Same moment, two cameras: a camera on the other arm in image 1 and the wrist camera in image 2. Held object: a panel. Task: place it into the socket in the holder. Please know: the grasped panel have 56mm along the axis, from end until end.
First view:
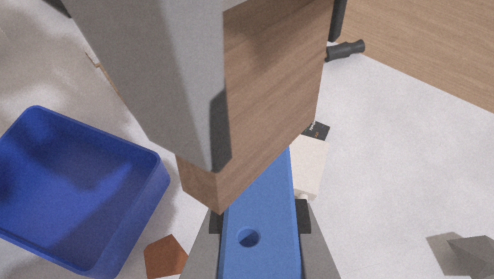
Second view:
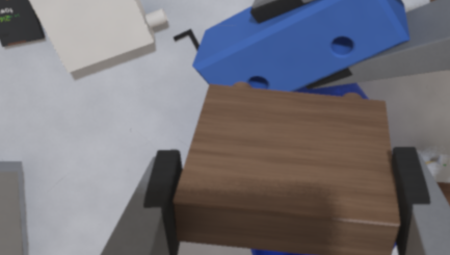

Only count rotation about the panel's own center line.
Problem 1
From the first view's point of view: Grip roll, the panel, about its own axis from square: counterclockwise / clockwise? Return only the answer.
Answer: Clockwise
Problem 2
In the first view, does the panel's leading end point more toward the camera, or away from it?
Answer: Away
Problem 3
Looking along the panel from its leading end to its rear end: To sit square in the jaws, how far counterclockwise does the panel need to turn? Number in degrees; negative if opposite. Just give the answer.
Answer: -4
